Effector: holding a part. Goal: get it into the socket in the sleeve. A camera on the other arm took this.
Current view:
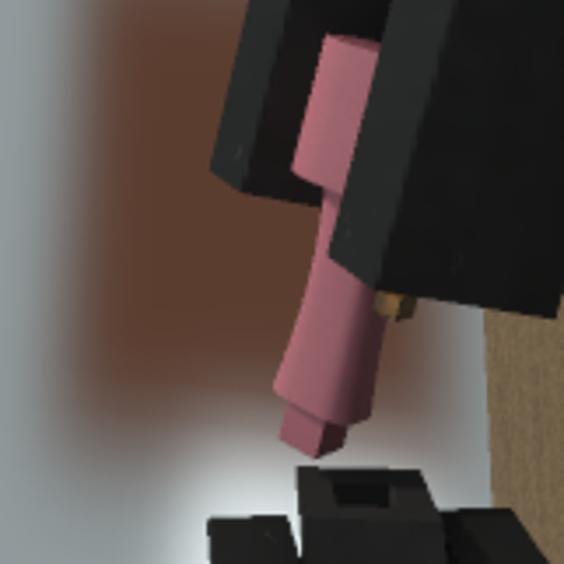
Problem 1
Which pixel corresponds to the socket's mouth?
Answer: x=364, y=492
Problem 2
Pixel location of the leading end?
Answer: x=310, y=444
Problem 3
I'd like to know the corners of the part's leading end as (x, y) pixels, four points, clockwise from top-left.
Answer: x=277, y=439, x=306, y=428, x=343, y=448, x=314, y=461
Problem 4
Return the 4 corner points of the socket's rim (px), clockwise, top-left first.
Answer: x=334, y=478, x=386, y=480, x=396, y=506, x=339, y=504
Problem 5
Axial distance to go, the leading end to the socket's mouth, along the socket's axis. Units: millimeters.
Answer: 3 mm
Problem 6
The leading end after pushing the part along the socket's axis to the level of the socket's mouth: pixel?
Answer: x=312, y=472
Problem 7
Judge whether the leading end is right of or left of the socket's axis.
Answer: Left
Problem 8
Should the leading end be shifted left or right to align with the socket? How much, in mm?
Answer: 6 mm right
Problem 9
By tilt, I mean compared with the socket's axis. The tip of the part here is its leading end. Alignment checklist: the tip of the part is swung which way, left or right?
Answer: left
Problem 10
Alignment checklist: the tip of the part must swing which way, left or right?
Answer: right
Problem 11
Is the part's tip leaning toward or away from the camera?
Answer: It's leaning away from the camera.
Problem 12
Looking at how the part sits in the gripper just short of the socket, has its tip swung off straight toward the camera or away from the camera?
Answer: Its tip has swung 5° away from the camera.
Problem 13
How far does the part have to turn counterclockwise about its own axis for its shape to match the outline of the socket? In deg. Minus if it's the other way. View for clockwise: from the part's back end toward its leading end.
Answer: +30
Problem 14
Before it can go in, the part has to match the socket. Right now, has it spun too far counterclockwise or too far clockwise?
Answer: clockwise
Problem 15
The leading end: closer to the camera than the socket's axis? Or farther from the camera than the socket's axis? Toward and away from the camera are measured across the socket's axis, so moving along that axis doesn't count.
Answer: Farther
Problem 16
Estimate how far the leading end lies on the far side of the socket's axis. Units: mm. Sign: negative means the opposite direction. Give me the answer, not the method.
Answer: +6
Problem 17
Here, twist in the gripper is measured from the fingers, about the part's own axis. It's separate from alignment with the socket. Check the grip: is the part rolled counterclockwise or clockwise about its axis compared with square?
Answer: Counterclockwise
